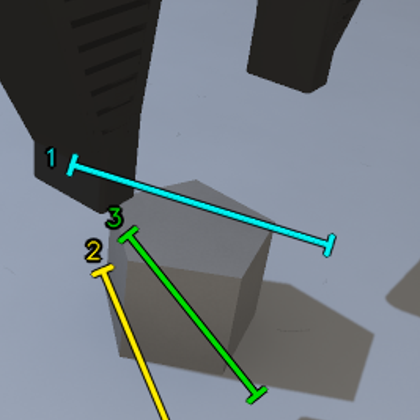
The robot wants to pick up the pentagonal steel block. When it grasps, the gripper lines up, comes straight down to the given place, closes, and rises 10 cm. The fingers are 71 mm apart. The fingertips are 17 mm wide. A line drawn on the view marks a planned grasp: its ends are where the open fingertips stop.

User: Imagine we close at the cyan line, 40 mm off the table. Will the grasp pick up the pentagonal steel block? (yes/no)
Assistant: no
